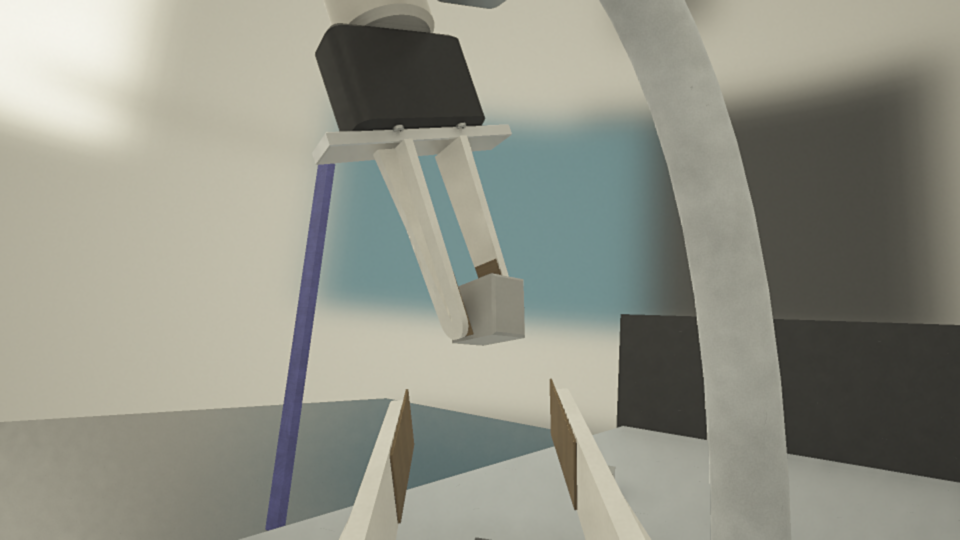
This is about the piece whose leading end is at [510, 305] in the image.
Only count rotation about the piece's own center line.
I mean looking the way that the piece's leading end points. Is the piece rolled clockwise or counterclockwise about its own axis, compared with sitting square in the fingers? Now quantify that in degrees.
22.5° counterclockwise
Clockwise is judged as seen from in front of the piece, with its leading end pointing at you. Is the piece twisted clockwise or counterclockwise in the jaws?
Clockwise
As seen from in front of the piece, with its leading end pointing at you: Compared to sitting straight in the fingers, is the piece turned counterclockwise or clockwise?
Clockwise
